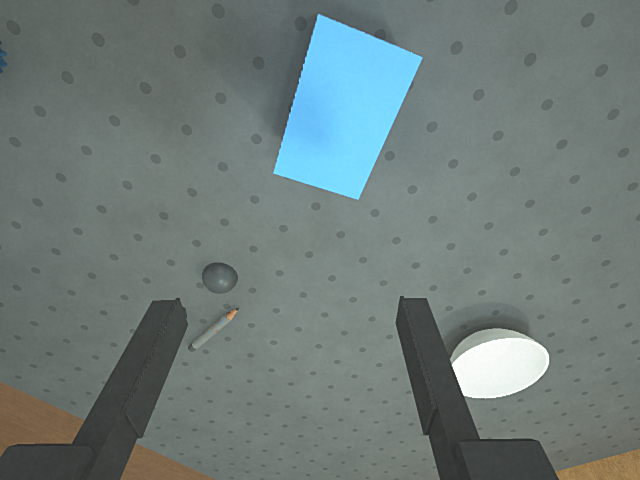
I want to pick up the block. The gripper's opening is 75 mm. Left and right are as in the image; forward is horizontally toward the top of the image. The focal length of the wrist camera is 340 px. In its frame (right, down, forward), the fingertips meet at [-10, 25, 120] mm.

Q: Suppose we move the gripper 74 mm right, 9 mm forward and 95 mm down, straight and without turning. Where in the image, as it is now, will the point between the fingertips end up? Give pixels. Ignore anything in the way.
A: [430, 176]

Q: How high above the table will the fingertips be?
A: 105 mm

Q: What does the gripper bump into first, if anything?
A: Nothing
